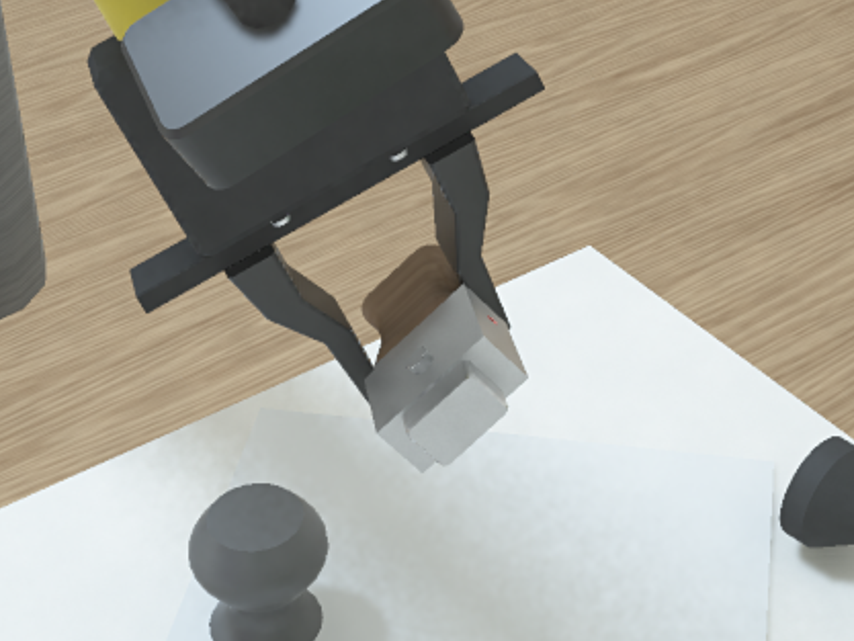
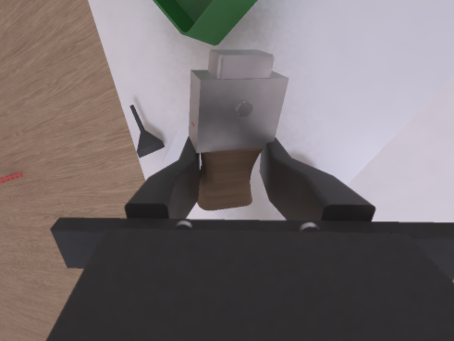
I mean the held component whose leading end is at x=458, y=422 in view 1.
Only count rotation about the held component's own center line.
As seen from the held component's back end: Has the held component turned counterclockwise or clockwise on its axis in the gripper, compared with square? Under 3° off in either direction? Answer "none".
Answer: Clockwise
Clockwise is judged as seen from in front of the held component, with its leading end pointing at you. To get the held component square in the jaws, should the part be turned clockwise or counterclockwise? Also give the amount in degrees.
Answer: Clockwise, 17°
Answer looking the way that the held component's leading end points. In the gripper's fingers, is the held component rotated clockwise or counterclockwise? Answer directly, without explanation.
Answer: Clockwise
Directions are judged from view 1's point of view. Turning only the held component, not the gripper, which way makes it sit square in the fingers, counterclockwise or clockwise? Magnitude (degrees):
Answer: Clockwise, 17°
